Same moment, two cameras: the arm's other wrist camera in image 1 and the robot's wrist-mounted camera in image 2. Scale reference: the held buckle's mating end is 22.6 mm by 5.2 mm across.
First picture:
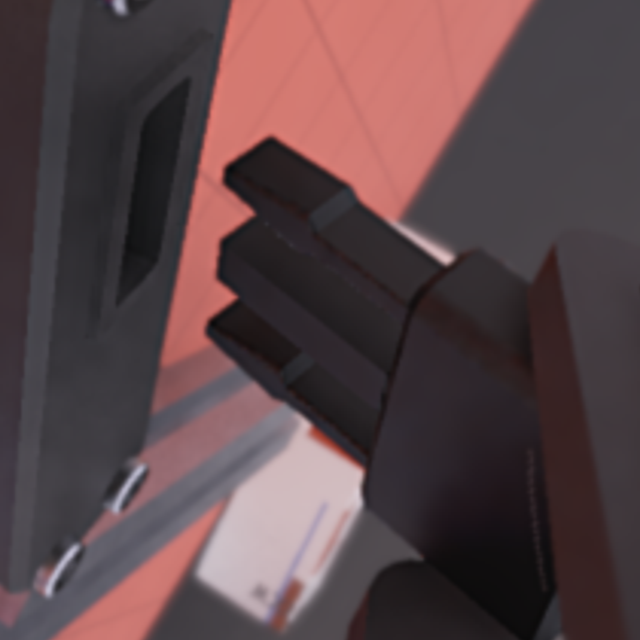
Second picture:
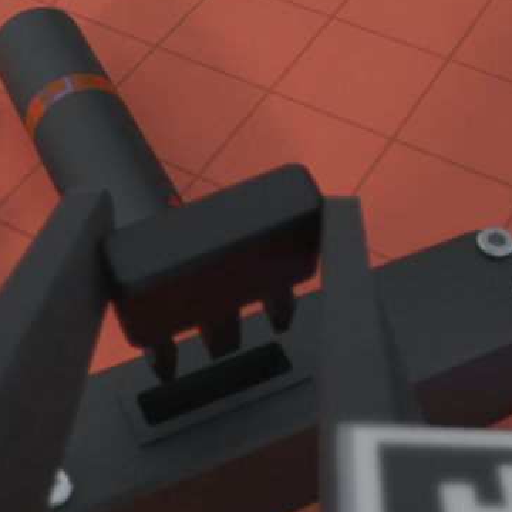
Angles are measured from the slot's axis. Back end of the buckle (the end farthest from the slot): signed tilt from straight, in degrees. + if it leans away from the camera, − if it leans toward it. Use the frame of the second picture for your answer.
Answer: -12°

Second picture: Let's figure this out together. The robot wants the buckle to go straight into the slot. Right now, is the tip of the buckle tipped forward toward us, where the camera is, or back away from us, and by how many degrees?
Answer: Back away from us, 12 degrees.

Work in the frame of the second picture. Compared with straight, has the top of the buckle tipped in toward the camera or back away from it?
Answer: It has tipped 12 degrees in toward the camera.

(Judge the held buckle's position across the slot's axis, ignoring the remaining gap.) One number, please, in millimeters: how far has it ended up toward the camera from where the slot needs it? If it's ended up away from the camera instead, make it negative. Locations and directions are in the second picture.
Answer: -2.7 mm

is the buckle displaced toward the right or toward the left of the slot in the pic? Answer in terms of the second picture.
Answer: toward the right

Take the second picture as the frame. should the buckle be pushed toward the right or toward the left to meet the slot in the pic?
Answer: toward the left

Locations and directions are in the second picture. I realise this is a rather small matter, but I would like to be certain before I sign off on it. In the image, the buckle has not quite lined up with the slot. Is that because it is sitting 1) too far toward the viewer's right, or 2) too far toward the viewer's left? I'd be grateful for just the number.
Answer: 1

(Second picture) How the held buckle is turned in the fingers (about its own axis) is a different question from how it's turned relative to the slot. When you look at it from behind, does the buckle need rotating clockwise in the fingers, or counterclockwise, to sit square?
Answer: clockwise

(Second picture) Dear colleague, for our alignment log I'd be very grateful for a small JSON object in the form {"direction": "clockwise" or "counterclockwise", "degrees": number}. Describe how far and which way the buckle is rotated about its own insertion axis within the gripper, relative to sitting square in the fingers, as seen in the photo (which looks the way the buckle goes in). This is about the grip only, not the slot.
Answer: {"direction": "counterclockwise", "degrees": 28}

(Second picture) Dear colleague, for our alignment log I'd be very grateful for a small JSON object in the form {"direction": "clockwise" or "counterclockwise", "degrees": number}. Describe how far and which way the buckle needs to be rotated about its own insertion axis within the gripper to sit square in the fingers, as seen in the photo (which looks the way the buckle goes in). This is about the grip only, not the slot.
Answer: {"direction": "clockwise", "degrees": 28}
